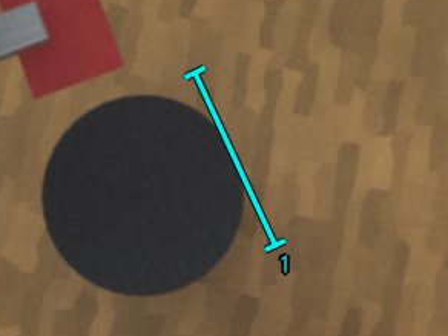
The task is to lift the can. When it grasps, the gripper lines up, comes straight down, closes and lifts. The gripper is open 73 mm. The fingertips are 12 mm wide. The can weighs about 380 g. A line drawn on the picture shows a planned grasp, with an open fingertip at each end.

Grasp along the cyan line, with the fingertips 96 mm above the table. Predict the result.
It slips out as the fingers close.
